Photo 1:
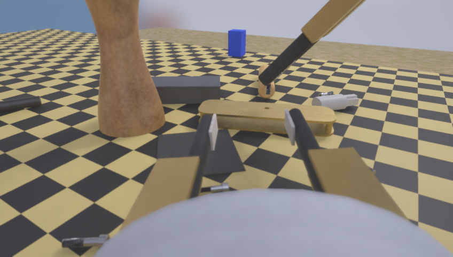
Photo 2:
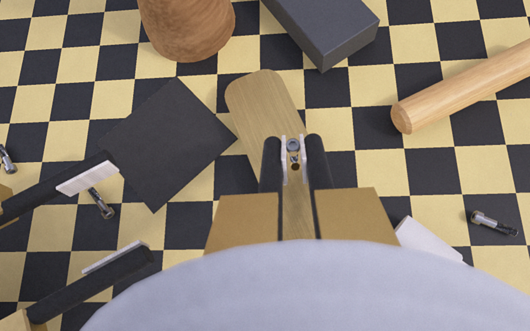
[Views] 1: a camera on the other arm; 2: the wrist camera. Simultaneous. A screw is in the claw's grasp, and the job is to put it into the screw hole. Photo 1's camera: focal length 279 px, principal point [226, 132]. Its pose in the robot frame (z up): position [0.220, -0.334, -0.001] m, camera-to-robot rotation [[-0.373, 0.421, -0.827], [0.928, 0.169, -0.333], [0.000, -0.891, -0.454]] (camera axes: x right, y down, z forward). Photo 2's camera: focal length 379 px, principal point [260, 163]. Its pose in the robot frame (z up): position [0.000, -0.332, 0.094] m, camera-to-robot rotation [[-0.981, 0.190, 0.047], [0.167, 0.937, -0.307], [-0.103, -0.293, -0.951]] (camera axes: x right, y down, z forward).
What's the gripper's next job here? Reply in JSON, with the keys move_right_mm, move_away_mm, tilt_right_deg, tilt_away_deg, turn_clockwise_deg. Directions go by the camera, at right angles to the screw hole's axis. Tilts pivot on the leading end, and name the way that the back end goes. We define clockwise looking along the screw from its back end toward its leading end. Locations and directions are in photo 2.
{"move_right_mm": 0.4, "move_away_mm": 0.5, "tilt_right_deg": 1, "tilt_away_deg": 0, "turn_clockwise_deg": 0}
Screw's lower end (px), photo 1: [268, 94]
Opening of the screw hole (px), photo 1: [266, 108]
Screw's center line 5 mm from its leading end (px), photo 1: [268, 88]
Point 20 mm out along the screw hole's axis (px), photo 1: [268, 86]
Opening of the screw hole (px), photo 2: [295, 166]
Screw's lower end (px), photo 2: [294, 159]
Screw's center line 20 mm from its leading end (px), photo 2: [292, 144]
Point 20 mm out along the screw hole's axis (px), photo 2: [294, 153]
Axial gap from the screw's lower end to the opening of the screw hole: 13 mm
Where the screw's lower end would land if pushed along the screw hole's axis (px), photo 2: [294, 167]
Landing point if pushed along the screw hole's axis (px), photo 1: [267, 108]
